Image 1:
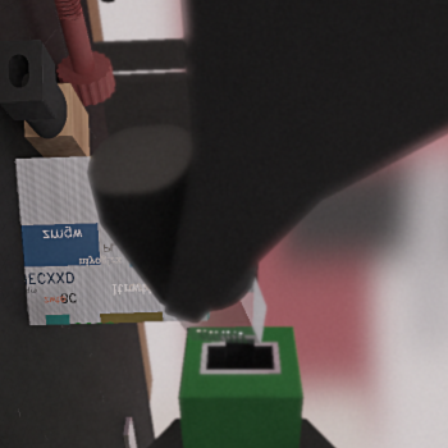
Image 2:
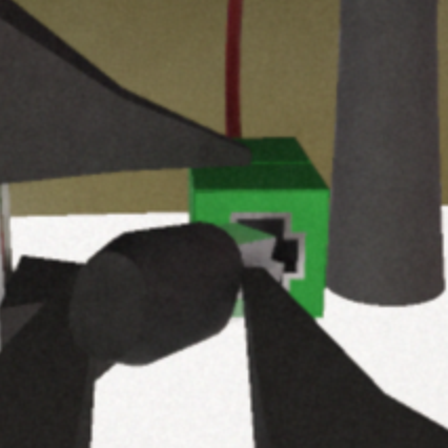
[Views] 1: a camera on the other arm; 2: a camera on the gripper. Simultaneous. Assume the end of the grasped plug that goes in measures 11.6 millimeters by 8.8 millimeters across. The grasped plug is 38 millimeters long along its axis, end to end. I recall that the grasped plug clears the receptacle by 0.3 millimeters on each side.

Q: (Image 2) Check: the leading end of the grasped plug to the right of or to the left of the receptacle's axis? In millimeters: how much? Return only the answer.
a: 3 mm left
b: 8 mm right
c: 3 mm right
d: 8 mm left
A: a
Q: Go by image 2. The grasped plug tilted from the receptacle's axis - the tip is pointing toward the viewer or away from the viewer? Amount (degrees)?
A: Away, 21.1°
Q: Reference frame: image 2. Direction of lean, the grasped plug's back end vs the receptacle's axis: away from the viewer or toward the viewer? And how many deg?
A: Toward, 21.1°
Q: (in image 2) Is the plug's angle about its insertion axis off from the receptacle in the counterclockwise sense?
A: No.
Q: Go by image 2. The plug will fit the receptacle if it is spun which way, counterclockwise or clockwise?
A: counterclockwise
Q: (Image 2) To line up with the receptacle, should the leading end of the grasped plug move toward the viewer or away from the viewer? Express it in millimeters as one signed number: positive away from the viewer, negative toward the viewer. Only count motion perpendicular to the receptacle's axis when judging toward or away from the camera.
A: 2
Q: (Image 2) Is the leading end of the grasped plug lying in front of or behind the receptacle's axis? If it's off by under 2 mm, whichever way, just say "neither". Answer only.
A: In front
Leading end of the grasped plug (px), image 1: [229, 324]
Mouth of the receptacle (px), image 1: [240, 357]
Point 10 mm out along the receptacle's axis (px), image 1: [239, 311]
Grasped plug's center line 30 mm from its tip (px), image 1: [165, 207]
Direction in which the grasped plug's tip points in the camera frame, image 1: [0.29, 0.39, 0.88]
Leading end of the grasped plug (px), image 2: [244, 268]
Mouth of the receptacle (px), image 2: [260, 255]
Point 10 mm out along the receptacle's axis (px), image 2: [267, 280]
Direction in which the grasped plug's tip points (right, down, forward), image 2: [0.52, -0.02, 0.86]
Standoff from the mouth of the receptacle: 10 mm
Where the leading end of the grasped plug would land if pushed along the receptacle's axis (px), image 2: [239, 245]
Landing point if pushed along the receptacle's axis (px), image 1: [230, 369]
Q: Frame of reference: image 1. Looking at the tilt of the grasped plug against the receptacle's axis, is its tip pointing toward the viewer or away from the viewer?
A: Away
